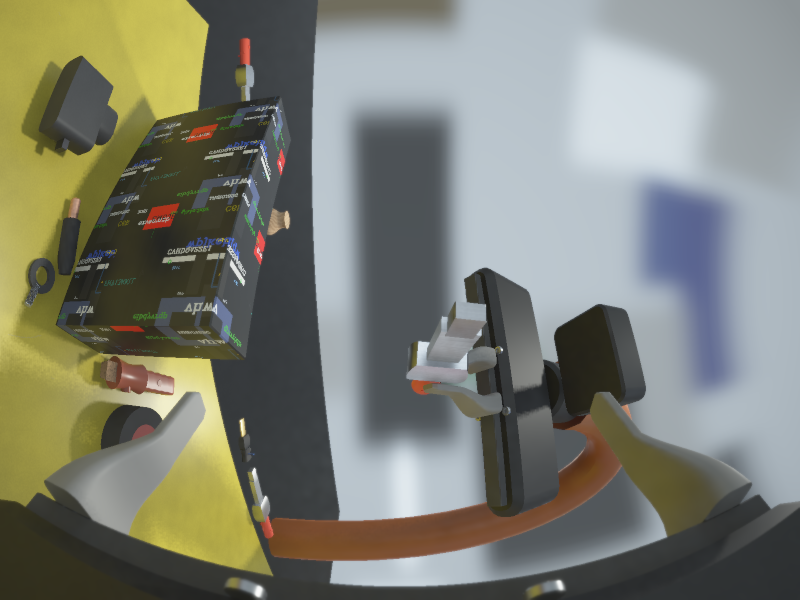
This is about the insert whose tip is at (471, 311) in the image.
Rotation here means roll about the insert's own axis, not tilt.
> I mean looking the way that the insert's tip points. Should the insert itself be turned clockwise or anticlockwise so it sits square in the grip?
clockwise
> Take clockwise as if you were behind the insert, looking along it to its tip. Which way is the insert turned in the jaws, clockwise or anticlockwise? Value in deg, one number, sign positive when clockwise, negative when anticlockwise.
-7
